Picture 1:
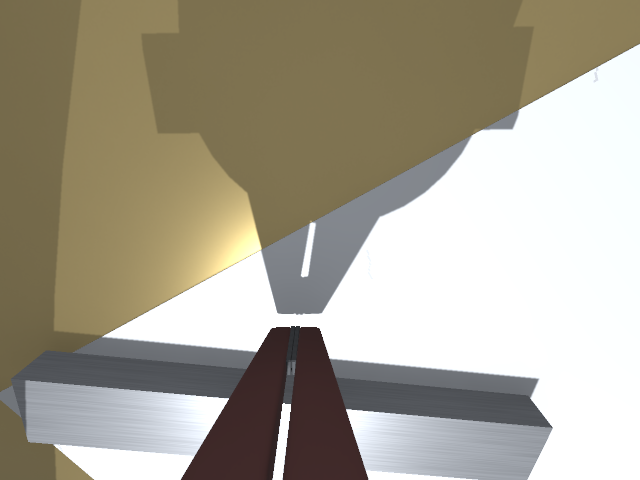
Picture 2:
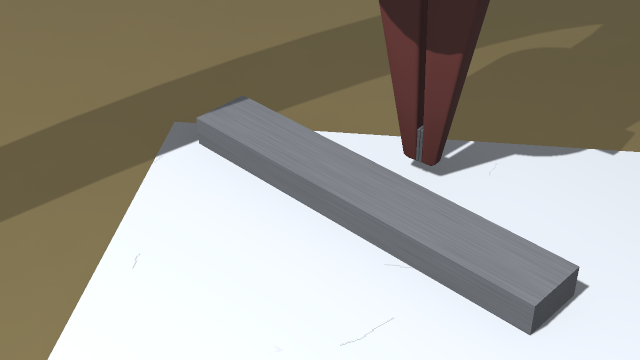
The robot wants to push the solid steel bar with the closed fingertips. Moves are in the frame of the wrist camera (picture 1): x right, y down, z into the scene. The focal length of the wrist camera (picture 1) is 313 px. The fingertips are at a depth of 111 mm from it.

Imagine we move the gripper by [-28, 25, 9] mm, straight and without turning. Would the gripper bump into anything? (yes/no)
yes

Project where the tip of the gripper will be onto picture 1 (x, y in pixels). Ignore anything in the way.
[223, 389]

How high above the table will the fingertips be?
7 mm
